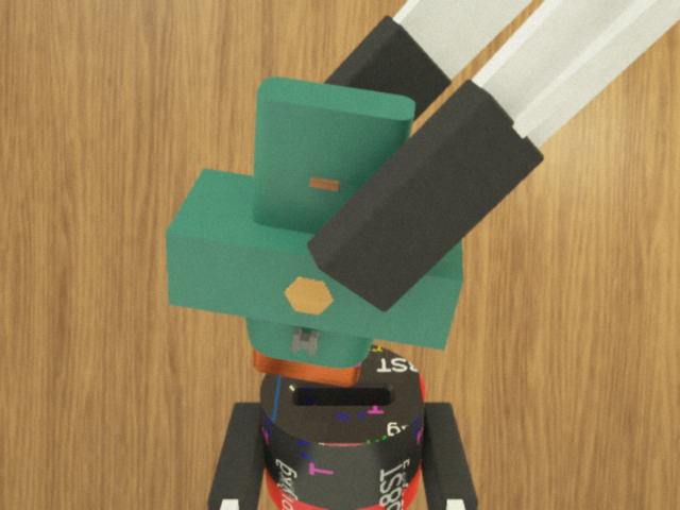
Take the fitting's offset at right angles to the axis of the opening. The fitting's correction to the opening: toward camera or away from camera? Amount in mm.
Away from camera, 7.8 mm.

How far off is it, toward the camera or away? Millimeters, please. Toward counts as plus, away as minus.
+7.8 mm

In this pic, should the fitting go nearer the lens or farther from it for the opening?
Farther

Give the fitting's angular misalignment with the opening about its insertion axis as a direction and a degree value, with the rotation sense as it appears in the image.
clockwise 7 deg

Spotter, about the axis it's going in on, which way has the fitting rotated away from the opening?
Clockwise

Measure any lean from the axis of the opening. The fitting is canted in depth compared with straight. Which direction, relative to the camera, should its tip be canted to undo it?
Toward the camera

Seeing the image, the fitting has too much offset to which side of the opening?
The left

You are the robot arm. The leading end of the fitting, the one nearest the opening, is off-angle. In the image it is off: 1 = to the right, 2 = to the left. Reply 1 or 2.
2

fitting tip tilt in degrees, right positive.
-6

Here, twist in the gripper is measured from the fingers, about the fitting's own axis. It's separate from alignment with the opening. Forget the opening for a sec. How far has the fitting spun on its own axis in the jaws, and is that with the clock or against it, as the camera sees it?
26 degrees with the clock

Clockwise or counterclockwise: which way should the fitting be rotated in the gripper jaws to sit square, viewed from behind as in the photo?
Counterclockwise

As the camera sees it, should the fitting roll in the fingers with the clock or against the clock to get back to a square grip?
against the clock
